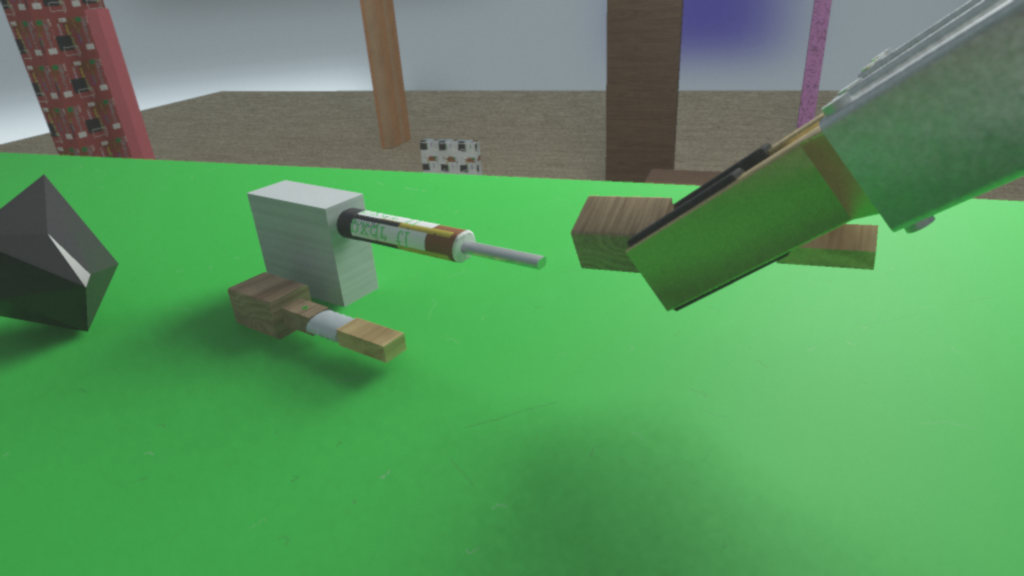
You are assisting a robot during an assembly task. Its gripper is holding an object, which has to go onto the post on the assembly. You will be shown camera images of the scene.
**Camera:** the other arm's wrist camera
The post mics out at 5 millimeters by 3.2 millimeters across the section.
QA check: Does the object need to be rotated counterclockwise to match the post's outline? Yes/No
No
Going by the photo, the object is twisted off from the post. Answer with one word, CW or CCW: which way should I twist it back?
CW
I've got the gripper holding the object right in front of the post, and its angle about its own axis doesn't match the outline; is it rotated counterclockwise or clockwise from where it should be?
It's rotated 22° counterclockwise from where it should be.
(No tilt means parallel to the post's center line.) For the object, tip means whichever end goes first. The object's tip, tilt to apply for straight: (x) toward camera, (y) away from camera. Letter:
y
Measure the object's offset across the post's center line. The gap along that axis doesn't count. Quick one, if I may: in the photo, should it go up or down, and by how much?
Down, 10.7 mm
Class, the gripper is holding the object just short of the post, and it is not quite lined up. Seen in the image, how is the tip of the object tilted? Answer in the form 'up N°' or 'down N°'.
down 6°
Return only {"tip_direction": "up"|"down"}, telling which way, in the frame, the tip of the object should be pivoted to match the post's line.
{"tip_direction": "up"}
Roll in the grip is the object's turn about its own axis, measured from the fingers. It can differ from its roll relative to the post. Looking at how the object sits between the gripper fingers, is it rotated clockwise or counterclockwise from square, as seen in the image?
Counterclockwise
